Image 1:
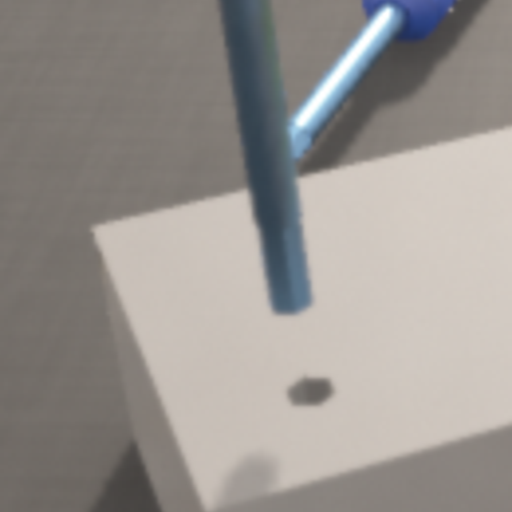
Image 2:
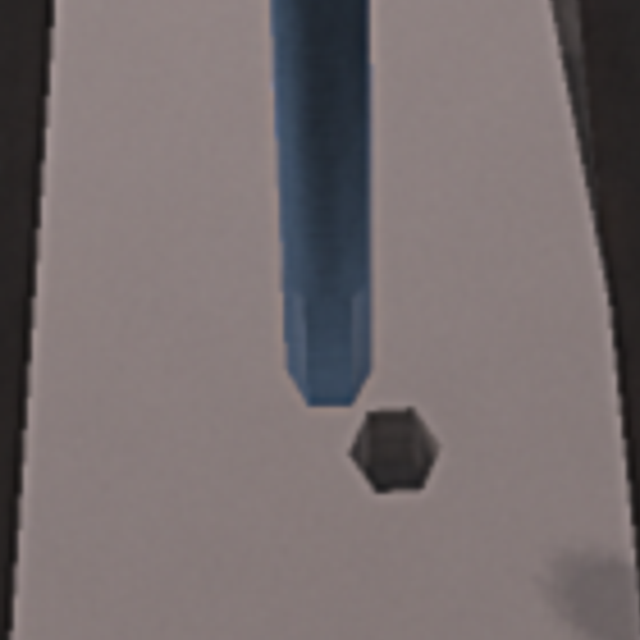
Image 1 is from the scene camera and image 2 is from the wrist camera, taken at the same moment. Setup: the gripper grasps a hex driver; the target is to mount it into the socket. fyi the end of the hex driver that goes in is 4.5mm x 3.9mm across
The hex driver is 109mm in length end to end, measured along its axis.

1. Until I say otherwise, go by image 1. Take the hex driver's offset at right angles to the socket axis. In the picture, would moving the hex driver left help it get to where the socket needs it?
No
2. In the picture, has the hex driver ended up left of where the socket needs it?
Yes
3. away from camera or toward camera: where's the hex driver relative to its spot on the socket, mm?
away from camera, 3.4 mm
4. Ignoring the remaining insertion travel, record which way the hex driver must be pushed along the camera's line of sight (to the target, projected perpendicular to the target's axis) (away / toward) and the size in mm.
Toward, 3.4 mm
